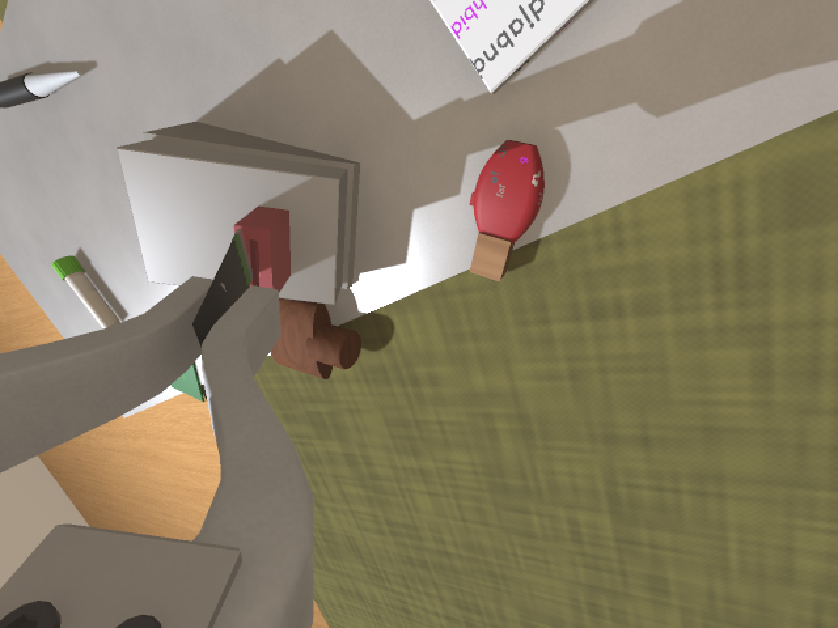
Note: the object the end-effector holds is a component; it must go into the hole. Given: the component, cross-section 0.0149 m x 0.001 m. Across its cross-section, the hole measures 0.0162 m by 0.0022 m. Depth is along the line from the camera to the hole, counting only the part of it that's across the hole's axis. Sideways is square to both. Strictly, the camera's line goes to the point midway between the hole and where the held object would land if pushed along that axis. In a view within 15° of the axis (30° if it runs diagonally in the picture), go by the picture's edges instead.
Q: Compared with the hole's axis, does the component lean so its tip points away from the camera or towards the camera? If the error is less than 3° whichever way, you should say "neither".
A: away
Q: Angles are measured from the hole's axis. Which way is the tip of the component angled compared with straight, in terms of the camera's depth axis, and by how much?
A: Away from the camera, 11°
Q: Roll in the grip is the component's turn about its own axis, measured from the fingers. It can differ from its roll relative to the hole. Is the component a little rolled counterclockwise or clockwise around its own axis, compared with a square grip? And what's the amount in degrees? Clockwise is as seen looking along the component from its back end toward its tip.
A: counterclockwise, 11°
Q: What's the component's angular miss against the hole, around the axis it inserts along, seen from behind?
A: 10 degrees counterclockwise
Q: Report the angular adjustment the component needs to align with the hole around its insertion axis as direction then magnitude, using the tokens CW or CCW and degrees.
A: CW 10
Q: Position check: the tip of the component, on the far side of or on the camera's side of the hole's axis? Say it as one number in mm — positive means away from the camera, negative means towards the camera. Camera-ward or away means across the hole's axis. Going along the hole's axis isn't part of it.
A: -1.5
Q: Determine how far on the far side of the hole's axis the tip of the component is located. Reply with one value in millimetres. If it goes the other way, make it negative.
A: -1.5
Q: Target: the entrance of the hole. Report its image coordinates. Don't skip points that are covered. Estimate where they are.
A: [254, 265]
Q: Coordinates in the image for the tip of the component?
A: [245, 253]
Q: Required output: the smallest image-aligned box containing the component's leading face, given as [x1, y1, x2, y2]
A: [236, 228, 253, 275]
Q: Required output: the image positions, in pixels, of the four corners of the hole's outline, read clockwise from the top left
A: [249, 240], [256, 241], [260, 289], [253, 288]
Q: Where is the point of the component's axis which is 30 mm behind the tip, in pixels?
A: [228, 298]
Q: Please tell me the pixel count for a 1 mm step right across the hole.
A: 3.5
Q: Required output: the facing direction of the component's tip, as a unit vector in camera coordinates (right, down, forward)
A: [-0.24, -0.49, 0.84]
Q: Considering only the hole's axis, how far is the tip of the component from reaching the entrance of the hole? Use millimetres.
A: 0.3 mm
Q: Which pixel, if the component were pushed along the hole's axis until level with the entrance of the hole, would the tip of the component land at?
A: [245, 252]
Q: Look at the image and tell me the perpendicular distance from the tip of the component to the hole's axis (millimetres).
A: 4.6 mm
